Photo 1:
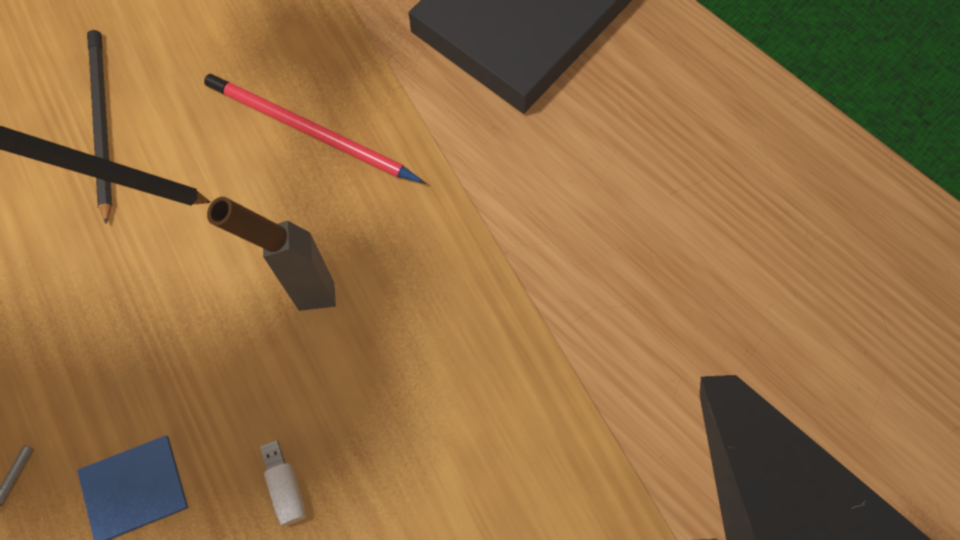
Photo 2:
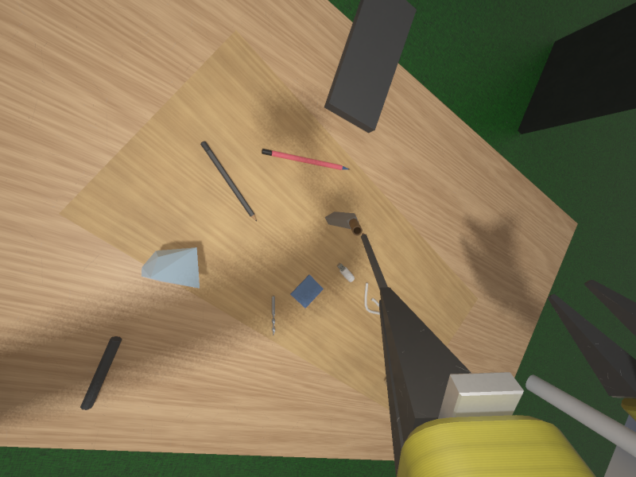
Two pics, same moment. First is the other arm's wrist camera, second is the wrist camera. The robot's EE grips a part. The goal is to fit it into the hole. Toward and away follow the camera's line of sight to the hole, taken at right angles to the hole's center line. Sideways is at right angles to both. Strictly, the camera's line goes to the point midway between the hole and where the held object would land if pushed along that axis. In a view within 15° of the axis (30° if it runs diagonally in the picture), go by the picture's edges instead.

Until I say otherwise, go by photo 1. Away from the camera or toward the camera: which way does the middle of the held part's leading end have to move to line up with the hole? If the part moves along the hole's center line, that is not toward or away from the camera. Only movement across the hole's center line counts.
Away

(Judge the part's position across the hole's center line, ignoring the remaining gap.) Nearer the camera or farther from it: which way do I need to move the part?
Farther from it.

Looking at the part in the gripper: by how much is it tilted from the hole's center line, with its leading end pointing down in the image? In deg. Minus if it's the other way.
-7

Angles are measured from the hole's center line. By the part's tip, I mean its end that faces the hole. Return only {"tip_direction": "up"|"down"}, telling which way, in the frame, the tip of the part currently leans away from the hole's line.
{"tip_direction": "up"}
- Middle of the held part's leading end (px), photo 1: (209, 202)
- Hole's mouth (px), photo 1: (219, 210)
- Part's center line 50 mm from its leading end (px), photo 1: (97, 167)
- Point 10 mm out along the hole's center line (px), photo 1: (201, 201)
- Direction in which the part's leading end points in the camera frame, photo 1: [0.43, 0.15, 0.89]
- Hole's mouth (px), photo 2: (357, 230)
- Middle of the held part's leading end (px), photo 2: (362, 233)
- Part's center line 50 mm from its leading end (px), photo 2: (371, 255)
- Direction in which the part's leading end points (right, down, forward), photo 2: [0.00, -0.44, 0.90]
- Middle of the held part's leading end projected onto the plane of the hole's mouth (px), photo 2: (361, 230)
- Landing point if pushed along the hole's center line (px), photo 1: (228, 211)
